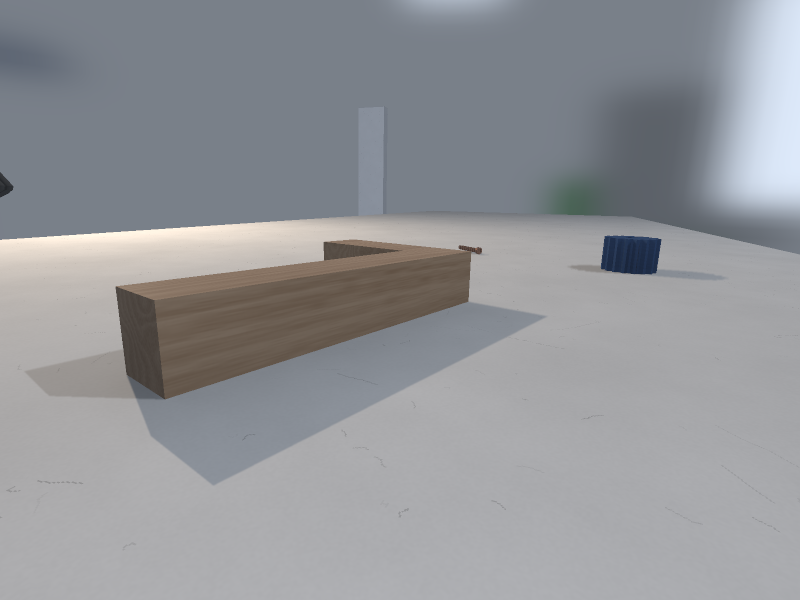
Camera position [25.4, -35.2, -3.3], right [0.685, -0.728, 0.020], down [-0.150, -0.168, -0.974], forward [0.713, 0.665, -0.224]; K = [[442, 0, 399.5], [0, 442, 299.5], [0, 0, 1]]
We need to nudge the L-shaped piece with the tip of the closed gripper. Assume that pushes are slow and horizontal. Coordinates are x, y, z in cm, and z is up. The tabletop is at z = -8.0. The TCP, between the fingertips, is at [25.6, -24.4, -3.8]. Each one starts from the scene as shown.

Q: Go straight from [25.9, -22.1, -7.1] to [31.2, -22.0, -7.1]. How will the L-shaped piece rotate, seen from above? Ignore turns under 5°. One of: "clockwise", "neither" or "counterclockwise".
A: neither

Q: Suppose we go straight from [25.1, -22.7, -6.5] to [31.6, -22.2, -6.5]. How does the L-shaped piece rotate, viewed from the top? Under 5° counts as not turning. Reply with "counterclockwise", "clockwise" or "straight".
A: straight

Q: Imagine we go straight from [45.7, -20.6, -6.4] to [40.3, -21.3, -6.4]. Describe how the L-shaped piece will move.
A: It slides along with almost no turn.

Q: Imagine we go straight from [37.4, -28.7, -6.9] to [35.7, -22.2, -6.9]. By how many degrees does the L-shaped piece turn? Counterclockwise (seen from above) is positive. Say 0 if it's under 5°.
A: -25

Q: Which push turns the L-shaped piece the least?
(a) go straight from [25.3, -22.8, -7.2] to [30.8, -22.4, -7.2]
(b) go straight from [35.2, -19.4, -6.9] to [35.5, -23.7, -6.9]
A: (a)

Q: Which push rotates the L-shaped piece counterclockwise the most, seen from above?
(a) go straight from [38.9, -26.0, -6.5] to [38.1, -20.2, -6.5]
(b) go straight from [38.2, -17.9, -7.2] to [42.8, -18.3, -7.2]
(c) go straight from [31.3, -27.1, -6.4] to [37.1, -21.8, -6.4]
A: (a)
